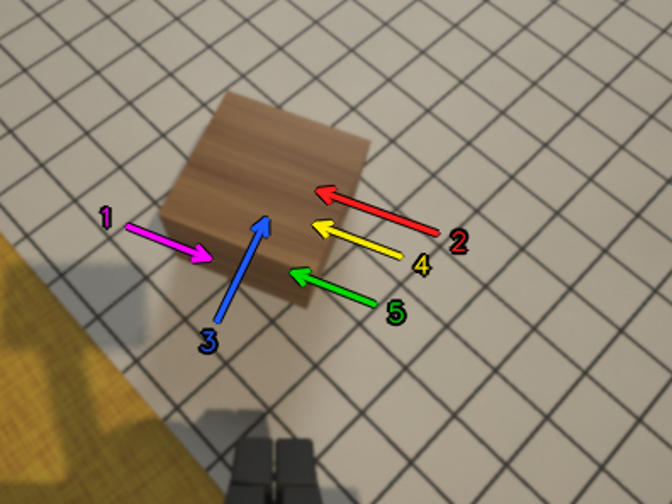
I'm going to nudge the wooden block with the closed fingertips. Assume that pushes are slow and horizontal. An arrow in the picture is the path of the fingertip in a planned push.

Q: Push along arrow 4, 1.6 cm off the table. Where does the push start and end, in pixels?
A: From [400, 256] to [315, 224]

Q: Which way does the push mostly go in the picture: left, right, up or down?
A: left

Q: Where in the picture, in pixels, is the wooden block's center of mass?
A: [268, 203]

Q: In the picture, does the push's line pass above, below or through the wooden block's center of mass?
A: Through it

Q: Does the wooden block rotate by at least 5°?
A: No.
